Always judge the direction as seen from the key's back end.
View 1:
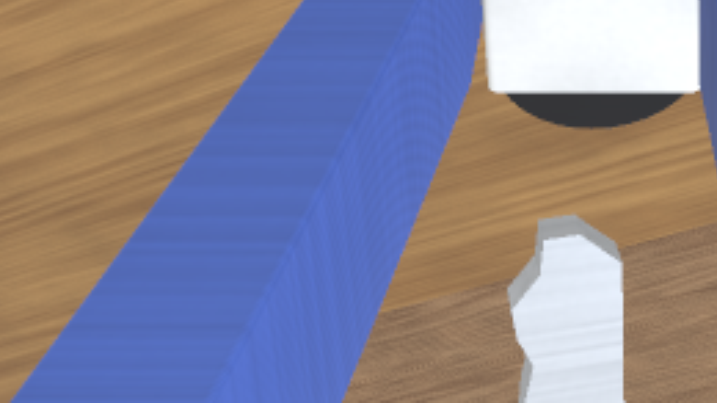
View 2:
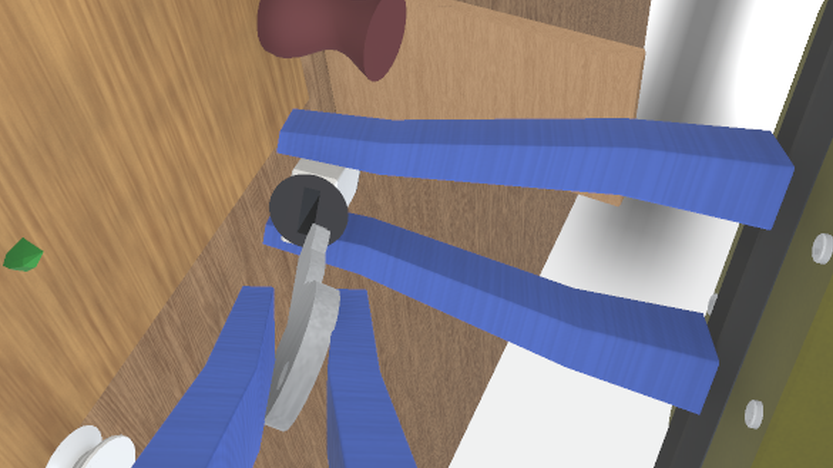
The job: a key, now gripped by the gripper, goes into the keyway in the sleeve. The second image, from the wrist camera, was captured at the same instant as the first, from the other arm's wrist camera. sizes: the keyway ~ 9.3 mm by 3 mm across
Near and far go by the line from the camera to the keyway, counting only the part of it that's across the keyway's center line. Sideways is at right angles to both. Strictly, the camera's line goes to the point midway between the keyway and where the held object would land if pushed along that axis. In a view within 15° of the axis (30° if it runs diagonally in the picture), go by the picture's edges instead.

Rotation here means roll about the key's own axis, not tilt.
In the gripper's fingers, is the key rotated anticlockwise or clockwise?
clockwise
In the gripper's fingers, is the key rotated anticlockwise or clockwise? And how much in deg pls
clockwise, 23 degrees
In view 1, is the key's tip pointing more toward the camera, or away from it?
toward
